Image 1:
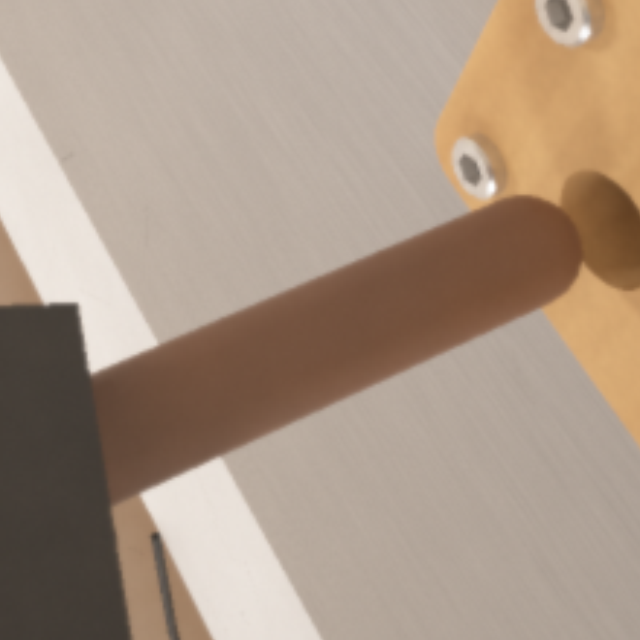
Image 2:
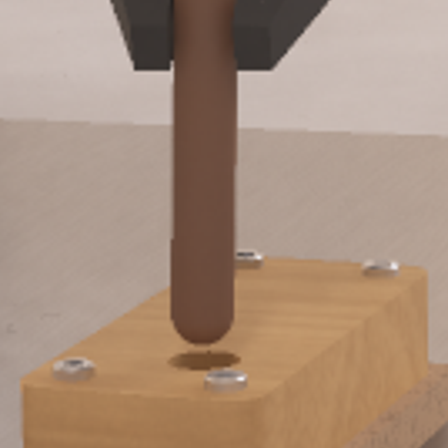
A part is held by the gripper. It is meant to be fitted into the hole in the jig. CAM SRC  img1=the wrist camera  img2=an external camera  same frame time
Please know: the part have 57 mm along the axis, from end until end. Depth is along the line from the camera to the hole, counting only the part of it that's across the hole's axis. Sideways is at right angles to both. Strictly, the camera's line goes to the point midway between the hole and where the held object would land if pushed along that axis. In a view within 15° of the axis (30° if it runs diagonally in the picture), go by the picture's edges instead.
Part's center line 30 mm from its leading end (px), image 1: [161, 412]
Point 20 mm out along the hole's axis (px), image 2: [199, 191]
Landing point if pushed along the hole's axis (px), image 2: [202, 362]
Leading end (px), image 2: [202, 343]
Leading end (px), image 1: [568, 231]
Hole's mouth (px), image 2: [203, 360]
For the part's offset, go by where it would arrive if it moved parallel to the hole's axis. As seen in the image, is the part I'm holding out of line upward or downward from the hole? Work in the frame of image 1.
upward
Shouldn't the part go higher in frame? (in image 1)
No
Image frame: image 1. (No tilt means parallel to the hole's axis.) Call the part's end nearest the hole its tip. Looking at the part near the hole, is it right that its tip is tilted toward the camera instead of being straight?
Yes
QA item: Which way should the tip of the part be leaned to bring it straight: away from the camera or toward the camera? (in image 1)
The tip should be leaned 3° away from the camera.
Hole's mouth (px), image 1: [605, 230]
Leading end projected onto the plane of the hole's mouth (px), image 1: [594, 219]
